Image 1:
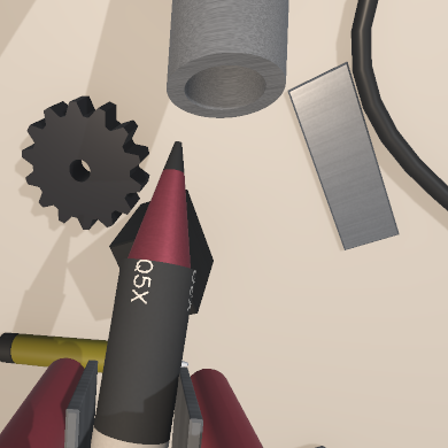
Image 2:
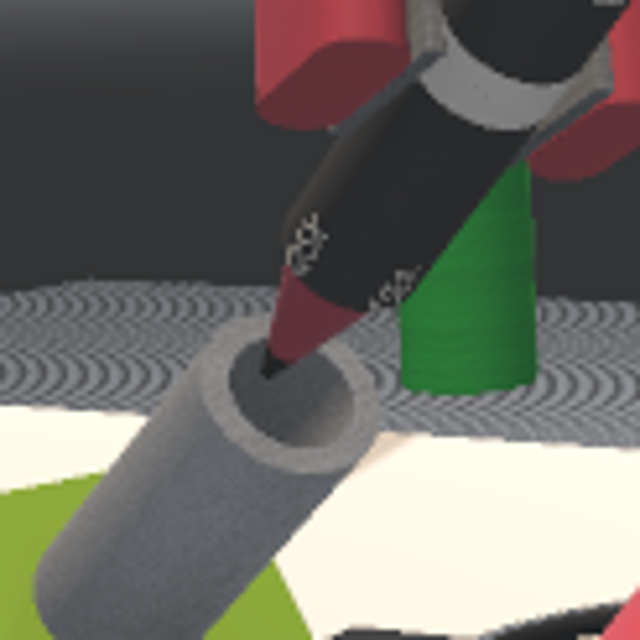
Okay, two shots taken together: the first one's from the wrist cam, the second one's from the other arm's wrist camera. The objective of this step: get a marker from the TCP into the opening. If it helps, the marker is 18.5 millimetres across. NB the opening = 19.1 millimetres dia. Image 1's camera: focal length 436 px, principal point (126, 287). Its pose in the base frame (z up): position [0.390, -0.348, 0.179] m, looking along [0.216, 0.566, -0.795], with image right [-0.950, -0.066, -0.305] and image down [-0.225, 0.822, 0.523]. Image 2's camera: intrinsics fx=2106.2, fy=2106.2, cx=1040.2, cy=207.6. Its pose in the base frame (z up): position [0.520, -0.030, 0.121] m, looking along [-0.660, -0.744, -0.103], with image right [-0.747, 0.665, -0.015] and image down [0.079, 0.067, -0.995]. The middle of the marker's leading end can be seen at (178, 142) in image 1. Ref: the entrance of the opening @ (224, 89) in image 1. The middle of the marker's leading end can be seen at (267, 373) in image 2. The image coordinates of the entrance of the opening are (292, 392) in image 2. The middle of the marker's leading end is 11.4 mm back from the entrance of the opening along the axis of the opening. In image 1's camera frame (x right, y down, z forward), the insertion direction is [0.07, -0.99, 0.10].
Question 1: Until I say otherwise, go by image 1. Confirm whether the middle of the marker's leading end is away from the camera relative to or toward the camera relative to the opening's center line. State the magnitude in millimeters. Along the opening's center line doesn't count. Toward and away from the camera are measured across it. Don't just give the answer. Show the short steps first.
Image 1: leading end at (178, 142), opening at (224, 89)
Image 2: leading end at (267, 373), opening at (292, 392)
Let g be the gap along the axis, d the offset away from image 1's camera, and s the offset to the right in image 1
s ≈ -10.4 mm
In image 1 it looks 11.7 mm out along the axis: 0.86 g + 0.51 d + 0.03 s = 11.7
In image 2 it looks 0.0 mm out along the axis: 0.67 g - 0.52 d + 0.53 s = 0.0
Solving: g = 11.5 mm, d = 4.2 mm
=> Away, 4.2 mm

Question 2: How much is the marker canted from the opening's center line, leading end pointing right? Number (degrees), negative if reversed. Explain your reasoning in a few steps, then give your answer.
Leading end at (178, 142)
50 mm back along its center line: (146, 341)
If it were straight, that would be at (165, 344)
The difference has a component of 20.3 px left
At about 4.16 px/mm, that's 20.3 / 4.16 = 4.9 mm
Its back end leans asin(4.9 / 50) = 6° that way, so its leading end points right
=> 6

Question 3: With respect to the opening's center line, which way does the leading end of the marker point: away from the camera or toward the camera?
Toward

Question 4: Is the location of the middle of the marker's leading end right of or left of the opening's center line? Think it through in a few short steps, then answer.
Leading end at (178, 142), opening at (224, 89)
Gap along the axis ≈ 11.4 mm
Pushed straight in, it lands at (181, 99)
Its miss has a component of 42.8 px left
Scale that way ≈ 4.13 px/mm
Offset = 42.8 / 4.13 = 10.4 mm
=> Left
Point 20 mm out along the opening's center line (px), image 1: (220, 170)
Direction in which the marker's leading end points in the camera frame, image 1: [0.16, -0.99, 0.05]
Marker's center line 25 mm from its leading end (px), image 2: (335, 276)
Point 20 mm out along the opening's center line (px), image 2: (356, 316)
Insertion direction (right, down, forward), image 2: [-0.63, 0.58, 0.51]
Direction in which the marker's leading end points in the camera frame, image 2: [-0.58, 0.55, 0.60]
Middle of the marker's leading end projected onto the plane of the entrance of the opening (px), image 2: (231, 416)
